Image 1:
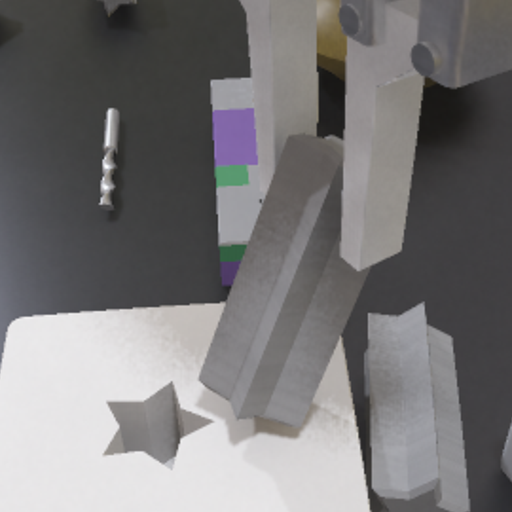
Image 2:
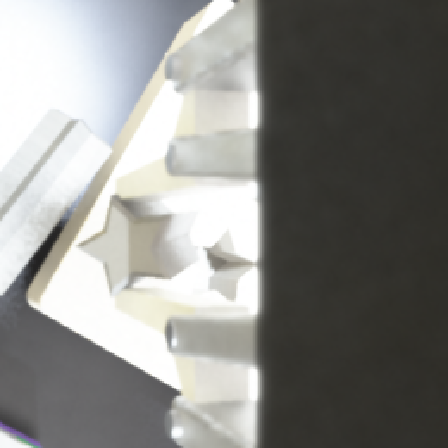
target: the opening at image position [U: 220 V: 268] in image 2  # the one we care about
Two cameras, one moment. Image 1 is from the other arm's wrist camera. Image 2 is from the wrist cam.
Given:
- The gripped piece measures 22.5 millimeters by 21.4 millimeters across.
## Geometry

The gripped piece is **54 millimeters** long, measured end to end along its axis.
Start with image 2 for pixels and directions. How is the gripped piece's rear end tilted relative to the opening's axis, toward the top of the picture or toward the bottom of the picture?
down
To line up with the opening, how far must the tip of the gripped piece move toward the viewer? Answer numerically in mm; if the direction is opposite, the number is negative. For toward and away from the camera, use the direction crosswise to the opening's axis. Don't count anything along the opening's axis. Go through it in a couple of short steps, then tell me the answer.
Image 2: tip at (167, 233), opening at (220, 268)
Image 1: tip at (251, 401), opening at (153, 424)
Let g be the gap along the axis, d the offset away from image 2's camera, and s the offset downward in image 2
s ≈ -9.2 mm
In image 2 it looks -15.4 mm out along the axis: 0.39 g + 0.92 d + 0.05 s = -15.4
In image 1 it looks 1.3 mm out along the axis: 0.66 g - 0.26 d + 0.71 s = 1.3
Solving: g = 4.7 mm, d = -18.2 mm
Answer: -18.2
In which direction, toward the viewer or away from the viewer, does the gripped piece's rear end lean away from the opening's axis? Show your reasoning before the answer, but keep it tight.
Tip at (167, 233)
50 mm back along its center line: (130, 246)
If it were straight, that would be at (241, 232)
The difference has a component of 101.4 px toward the viewer
At about 4.31 px/mm, that's 101.4 / 4.31 = 23.5 mm
Its rear end leans asin(23.5 / 50) = 28° that way, so its tip points away from the viewer
Answer: toward
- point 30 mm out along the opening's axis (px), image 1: (135, 318)
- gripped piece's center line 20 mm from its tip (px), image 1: (286, 315)
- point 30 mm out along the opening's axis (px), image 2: (265, 272)
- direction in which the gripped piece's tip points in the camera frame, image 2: [0.19, -0.06, 0.98]
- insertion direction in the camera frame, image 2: [-0.29, 0.00, 0.96]
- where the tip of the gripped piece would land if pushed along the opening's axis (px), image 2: (162, 234)
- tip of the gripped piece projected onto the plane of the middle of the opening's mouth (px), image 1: (252, 416)
